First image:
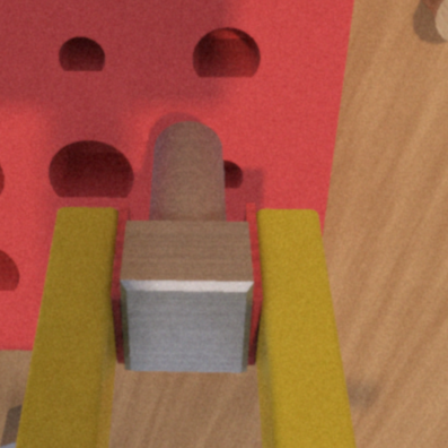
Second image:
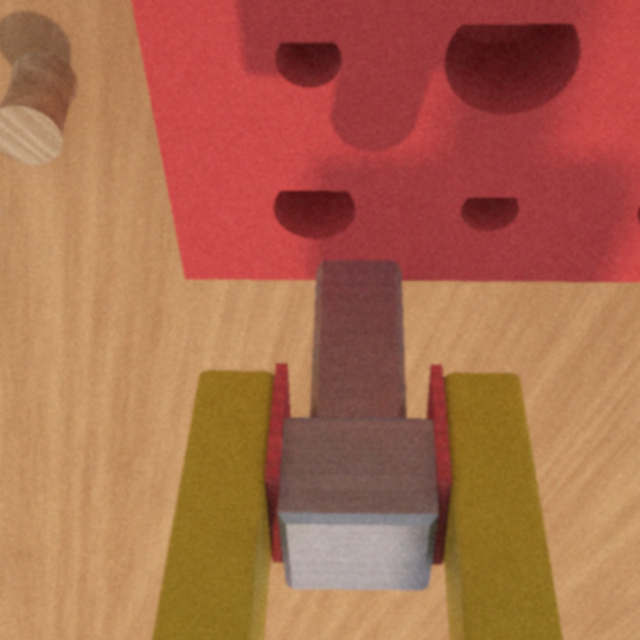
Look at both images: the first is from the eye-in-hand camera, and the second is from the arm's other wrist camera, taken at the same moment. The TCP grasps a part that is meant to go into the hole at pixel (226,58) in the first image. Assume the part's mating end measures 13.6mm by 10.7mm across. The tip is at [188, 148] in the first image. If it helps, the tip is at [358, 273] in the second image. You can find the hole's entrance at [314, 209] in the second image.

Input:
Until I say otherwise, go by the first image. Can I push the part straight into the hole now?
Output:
Not yet. Shift the part 8.5 mm to the right and 7.5 mm toward the viewer. Then slide it straight in.
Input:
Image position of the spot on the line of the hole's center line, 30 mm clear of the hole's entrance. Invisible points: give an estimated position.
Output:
[232, 132]
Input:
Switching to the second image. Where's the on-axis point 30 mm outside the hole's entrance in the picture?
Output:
[307, 337]
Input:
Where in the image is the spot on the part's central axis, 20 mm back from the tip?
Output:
[358, 373]
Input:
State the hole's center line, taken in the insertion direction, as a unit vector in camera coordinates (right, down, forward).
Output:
[0.02, -0.77, 0.64]
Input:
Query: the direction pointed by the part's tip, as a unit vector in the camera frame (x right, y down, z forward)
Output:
[0.02, -0.76, 0.65]
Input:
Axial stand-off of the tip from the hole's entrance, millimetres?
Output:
23.3 mm
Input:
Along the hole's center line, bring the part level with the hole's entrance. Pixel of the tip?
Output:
[359, 176]
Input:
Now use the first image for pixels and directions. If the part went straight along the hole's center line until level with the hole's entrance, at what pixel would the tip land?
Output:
[188, 91]
